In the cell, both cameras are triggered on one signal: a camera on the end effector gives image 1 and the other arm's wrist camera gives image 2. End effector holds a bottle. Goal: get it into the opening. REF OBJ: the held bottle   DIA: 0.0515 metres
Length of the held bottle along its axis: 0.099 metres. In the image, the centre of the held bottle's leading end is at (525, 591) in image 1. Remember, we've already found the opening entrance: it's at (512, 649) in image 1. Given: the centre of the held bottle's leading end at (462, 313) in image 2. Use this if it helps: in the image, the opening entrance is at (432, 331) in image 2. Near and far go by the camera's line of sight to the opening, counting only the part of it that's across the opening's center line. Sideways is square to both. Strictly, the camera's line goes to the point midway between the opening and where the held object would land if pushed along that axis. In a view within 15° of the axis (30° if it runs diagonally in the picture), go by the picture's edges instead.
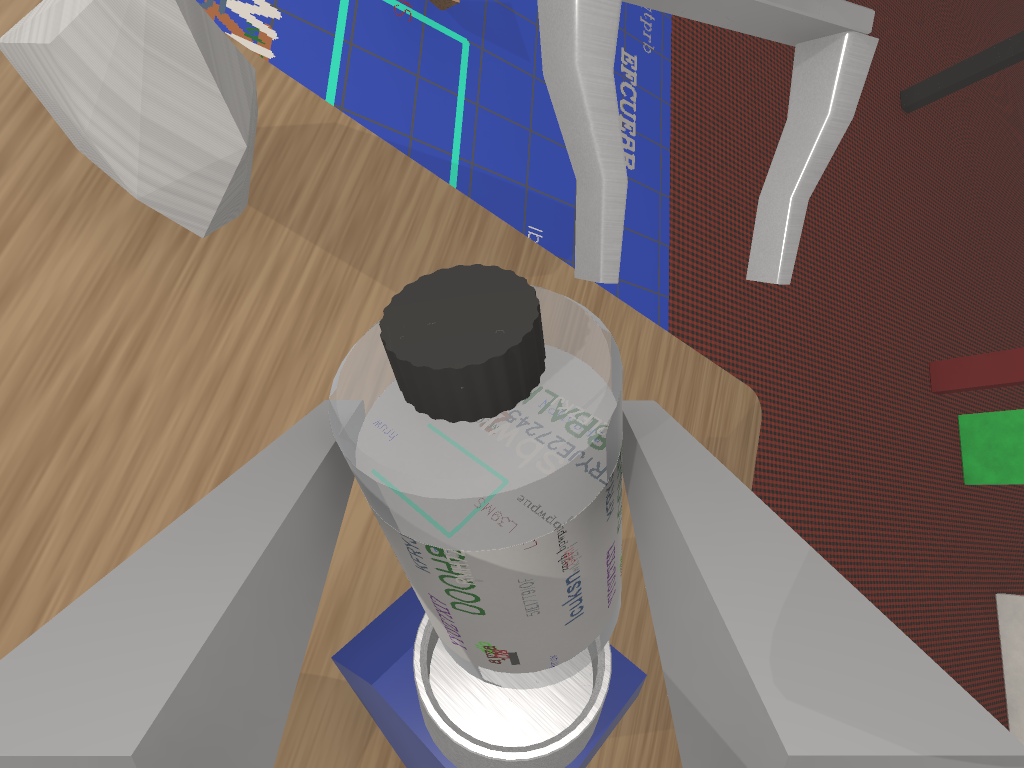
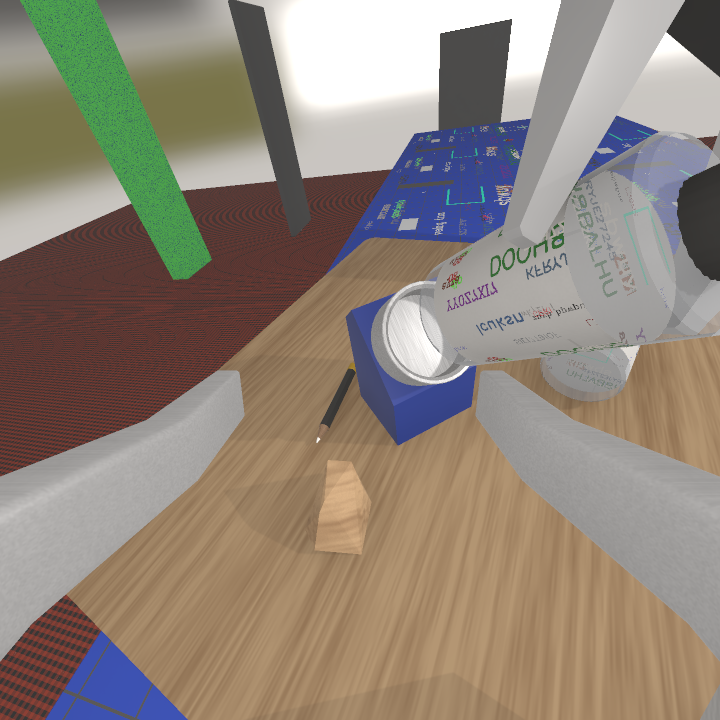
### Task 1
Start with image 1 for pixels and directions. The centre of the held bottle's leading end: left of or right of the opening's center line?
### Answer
Right

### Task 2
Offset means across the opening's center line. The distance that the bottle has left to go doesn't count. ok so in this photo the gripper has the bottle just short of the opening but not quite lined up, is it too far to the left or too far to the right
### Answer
too far to the right

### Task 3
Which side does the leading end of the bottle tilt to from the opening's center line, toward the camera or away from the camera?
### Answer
Away

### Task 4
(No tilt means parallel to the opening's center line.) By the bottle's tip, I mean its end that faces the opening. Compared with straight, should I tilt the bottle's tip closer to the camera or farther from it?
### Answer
Closer to the camera.

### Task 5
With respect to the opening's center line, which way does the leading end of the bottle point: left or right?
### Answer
Right
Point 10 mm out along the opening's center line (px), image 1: (513, 635)
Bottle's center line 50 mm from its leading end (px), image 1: (500, 487)
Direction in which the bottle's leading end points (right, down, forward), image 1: [0.12, 0.69, 0.72]
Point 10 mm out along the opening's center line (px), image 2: (440, 327)
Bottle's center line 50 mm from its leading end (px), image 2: (560, 279)
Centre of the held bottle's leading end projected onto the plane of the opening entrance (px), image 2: (428, 328)
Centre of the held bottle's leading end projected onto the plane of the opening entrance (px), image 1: (521, 650)
